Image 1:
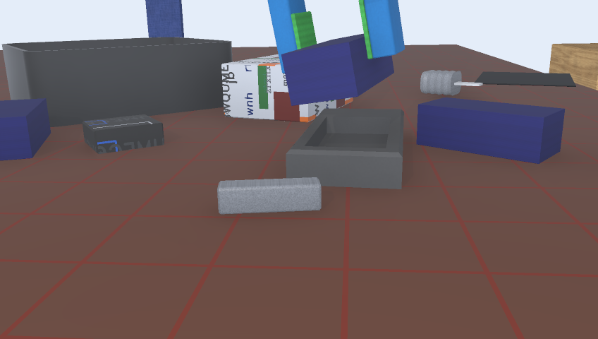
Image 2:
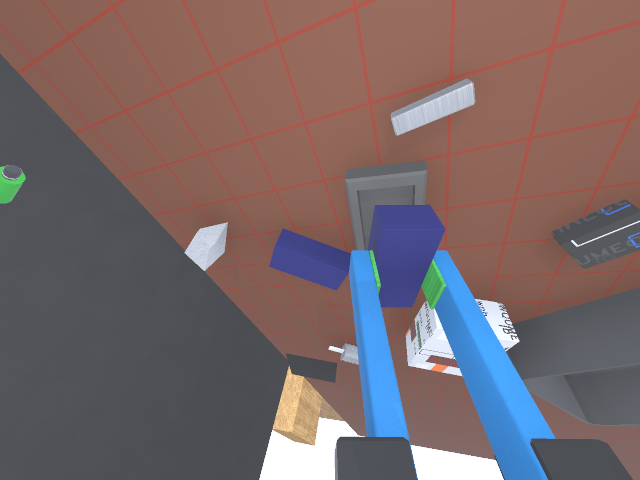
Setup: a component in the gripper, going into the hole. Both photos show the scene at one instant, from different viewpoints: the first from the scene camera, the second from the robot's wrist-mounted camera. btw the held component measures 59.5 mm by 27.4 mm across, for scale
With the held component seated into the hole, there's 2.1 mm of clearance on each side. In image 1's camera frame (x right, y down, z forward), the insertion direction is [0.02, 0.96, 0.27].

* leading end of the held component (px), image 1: x=347, y=88
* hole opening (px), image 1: x=352, y=130
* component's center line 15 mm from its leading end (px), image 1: x=341, y=52
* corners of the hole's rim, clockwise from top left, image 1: x=326, y=116, x=390, y=117, x=386, y=148, x=304, y=146
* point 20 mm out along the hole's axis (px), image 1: x=352, y=84
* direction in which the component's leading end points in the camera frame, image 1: [0.19, 0.95, 0.24]
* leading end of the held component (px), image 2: x=391, y=248
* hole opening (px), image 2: x=386, y=230
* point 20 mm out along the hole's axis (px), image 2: x=387, y=252
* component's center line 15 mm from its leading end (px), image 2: x=397, y=267
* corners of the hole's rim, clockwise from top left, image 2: x=356, y=190, x=415, y=184, x=411, y=263, x=366, y=264
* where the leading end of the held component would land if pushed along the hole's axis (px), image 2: x=390, y=227
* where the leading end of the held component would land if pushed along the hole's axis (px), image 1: x=347, y=131
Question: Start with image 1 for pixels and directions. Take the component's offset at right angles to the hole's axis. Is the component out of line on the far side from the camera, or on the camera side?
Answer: On the camera side, 2.4 mm.
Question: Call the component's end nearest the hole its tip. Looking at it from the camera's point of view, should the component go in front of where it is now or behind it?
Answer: behind
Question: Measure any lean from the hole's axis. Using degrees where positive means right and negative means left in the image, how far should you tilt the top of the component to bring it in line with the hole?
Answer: 10°
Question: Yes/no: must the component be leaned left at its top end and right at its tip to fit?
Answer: no
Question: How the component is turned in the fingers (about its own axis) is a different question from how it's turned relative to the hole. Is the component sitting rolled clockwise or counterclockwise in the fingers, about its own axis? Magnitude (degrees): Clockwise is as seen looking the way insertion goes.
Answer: 0 degrees
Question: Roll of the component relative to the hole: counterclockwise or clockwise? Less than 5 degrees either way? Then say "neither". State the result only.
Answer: clockwise
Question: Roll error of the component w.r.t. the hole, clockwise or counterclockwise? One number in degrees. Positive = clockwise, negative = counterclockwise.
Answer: 12
